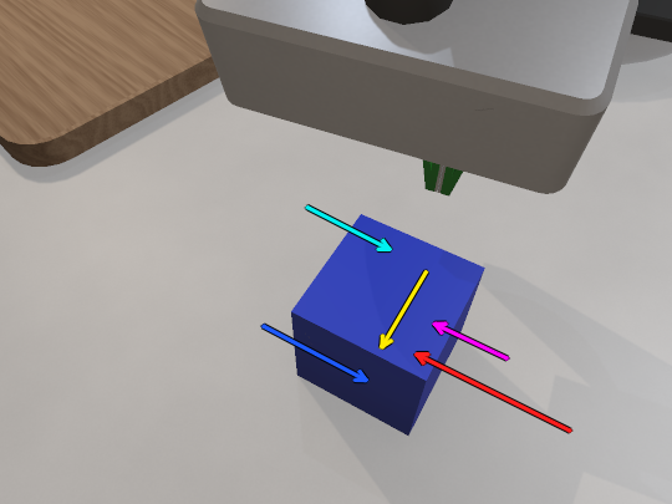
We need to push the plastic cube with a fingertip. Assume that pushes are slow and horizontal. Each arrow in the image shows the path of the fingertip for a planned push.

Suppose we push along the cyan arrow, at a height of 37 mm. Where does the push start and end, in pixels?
From [307, 207] to [389, 249]

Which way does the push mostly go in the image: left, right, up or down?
right

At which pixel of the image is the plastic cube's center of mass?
[384, 325]

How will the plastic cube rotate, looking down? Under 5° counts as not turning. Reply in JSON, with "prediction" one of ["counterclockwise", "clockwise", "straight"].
{"prediction": "clockwise"}
